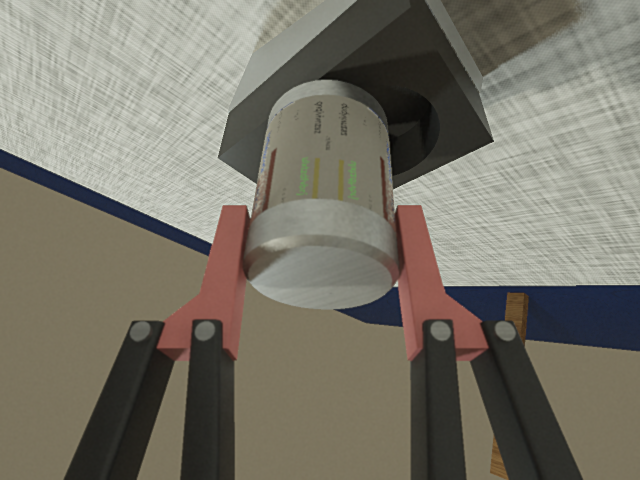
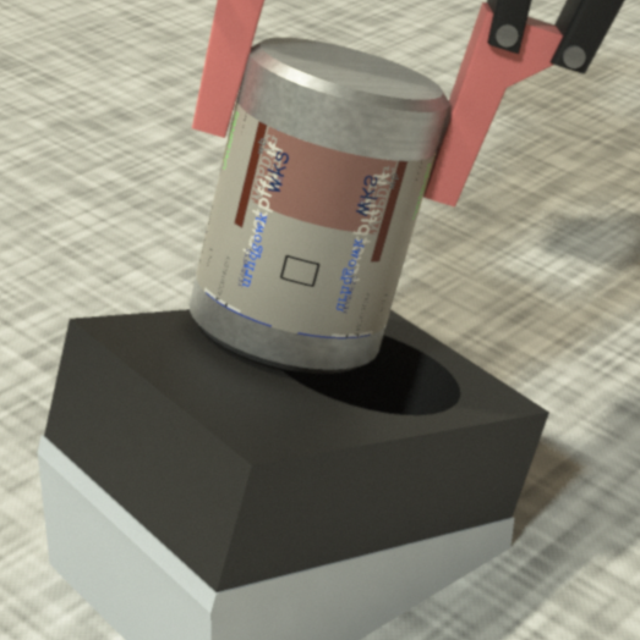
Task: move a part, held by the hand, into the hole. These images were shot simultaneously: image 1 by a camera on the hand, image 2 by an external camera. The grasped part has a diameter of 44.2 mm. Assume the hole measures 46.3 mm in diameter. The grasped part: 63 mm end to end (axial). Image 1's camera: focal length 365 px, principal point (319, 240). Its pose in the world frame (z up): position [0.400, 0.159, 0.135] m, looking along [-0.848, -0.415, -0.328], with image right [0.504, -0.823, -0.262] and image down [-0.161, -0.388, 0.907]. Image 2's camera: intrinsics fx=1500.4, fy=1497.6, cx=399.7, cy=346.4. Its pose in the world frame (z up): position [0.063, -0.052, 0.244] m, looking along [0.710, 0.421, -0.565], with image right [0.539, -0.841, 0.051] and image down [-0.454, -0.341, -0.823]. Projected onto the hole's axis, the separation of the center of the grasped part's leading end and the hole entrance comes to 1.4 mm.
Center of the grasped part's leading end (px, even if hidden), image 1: (327, 129)
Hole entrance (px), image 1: (377, 138)
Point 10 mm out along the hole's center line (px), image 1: (378, 157)
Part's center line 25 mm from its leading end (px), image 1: (325, 180)
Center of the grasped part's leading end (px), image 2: (282, 332)
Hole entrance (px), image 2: (363, 366)
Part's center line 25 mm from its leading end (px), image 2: (309, 231)
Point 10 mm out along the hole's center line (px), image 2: (375, 326)
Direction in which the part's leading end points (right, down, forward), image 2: [-0.26, 0.89, 0.36]
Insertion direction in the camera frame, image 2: [-0.28, 0.89, 0.36]
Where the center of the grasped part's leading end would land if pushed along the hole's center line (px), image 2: (281, 338)
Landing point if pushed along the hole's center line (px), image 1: (327, 127)
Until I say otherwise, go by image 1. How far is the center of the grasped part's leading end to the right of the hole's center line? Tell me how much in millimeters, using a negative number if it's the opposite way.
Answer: -18.8
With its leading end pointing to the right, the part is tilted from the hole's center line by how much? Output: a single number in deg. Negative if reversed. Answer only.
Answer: 0.8
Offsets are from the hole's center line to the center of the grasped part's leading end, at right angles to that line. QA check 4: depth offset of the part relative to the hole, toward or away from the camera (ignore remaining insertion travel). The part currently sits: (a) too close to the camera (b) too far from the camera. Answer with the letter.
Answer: a
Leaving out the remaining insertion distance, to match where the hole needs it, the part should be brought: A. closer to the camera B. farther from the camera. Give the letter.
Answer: B
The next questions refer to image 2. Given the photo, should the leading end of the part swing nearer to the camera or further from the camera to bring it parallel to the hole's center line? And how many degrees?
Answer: 0.1° nearer
